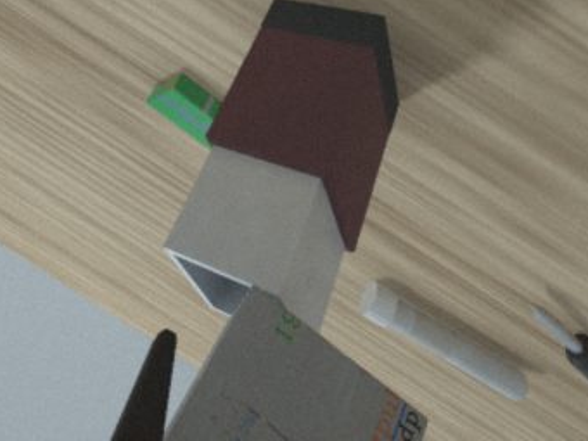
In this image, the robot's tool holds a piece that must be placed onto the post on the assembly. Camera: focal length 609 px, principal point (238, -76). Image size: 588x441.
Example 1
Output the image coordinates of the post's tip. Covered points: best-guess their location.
(240, 302)
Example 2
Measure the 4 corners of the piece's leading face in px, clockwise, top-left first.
(253, 282), (429, 418), (356, 430), (225, 324)
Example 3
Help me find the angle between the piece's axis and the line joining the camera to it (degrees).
78°
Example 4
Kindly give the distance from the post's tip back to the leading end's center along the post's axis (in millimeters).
5.1 mm
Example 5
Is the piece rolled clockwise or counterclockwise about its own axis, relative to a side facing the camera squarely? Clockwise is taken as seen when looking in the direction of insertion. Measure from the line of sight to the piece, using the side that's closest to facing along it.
clockwise
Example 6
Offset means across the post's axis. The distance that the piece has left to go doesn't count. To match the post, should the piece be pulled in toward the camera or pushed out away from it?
Pushed out
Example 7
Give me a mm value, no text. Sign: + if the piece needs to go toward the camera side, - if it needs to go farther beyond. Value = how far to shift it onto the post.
-9.9
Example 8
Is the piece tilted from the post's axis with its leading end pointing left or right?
right
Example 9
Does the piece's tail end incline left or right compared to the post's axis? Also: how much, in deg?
left, 8°
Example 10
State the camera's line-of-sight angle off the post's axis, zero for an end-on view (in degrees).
79°
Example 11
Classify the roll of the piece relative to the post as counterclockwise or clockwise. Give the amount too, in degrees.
clockwise, 24°
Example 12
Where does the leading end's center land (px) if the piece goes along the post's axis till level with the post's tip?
(319, 331)
